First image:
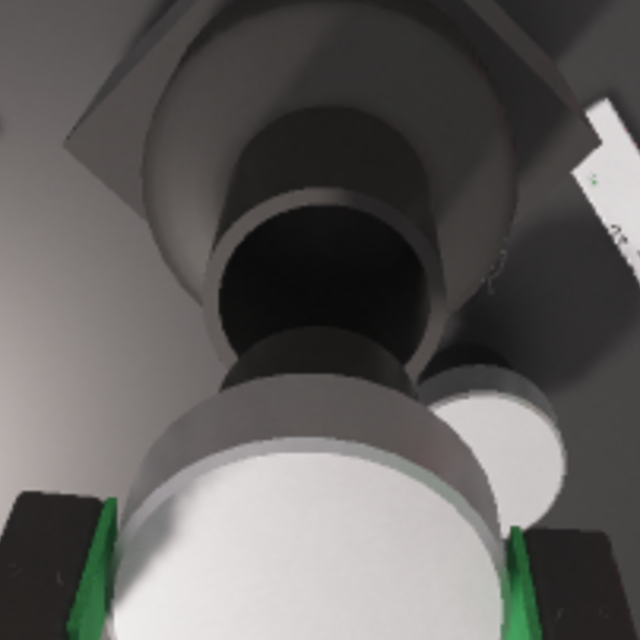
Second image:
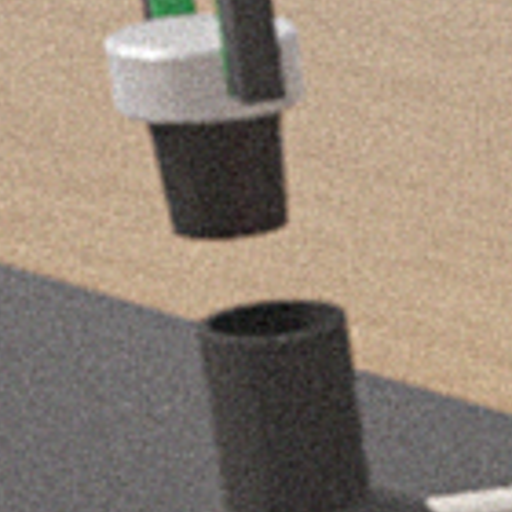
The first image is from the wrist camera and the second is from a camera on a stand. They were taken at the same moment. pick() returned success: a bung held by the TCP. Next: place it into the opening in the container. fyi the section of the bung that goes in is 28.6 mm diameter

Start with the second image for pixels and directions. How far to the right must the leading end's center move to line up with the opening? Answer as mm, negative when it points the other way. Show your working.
Leading end at (231, 225), opening at (272, 319)
Gap along the axis ≈ 22.5 mm
Pushed straight in, it lands at (246, 324)
Its miss has a component of 26.3 px to the left
Scale that way ≈ 4.54 px/mm
Offset = 26.3 / 4.54 = 5.8 mm
Answer: 5.8
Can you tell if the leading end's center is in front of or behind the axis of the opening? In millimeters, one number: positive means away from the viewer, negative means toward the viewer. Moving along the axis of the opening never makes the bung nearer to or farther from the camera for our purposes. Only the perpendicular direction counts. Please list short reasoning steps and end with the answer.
The second image: leading end at (231, 225), opening at (272, 319)
The first image: leading end at (317, 420), opening at (324, 304)
Let g be the gap along the axis, d the offset away from the second image's camera, and s the offset to the right in the second image
s ≈ -5.8 mm
In the second image it looks 21.0 mm out along the axis: 0.96 g + 0.28 d = 21.0
In the first image it looks -0.1 mm across the axis (right is positive): -0.94 d + 0.34 s = -0.1
Solving: g = 22.5 mm, d = -2.0 mm
Answer: -2.0
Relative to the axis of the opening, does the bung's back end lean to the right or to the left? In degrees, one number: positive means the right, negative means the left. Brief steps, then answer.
Leading end at (231, 225)
30 mm back along its center line: (210, 89)
If it were straight, that would be at (210, 89)
The difference has a component of 0.0 px to the left
At about 4.74 px/mm, that's 0.0 / 4.74 = 0.0 mm
Its back end leans asin(0.0 / 30) = 0° that way
Answer: 0
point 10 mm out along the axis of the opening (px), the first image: (322, 334)
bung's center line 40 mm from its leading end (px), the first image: (307, 608)
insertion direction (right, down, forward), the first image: [0.06, -0.37, 0.93]
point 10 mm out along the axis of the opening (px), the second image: (265, 275)
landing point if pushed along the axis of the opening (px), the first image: (321, 345)
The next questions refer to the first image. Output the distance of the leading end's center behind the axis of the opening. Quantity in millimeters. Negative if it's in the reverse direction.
6.1
